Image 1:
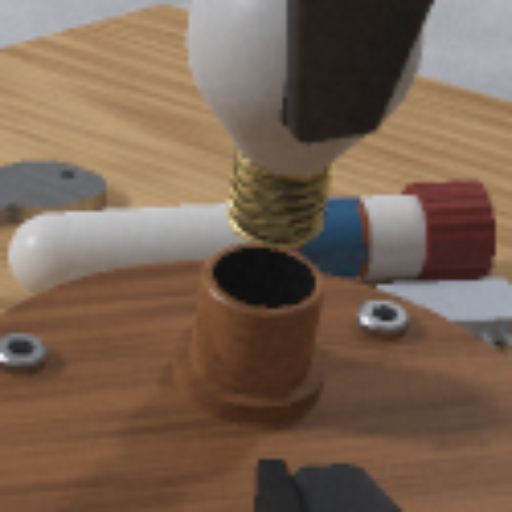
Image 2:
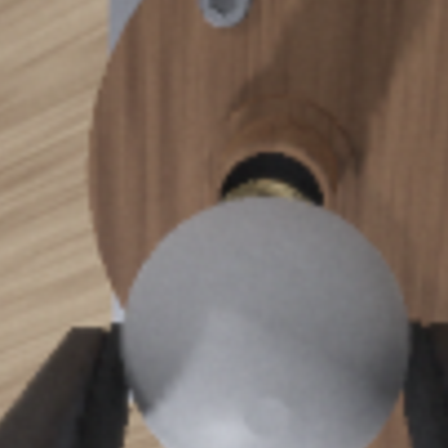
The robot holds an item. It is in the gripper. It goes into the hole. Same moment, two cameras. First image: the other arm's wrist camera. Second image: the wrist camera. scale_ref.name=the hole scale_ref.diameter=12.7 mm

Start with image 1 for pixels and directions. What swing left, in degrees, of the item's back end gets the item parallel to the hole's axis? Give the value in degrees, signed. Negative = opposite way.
0

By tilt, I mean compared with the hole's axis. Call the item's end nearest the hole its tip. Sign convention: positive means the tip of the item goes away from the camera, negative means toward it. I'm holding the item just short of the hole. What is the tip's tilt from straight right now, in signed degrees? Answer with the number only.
6
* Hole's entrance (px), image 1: (264, 277)
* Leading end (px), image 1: (274, 219)
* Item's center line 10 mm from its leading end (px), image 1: (285, 156)
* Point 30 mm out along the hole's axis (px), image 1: (299, 69)
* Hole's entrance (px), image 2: (271, 203)
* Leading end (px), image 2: (264, 227)
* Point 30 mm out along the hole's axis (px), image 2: (244, 301)
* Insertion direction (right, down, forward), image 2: [0.07, -0.37, 0.92]
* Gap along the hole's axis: 8.7 mm
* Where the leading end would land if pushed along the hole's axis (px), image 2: (271, 202)
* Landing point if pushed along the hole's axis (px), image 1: (264, 277)

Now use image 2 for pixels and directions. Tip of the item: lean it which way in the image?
Right

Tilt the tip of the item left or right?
Right
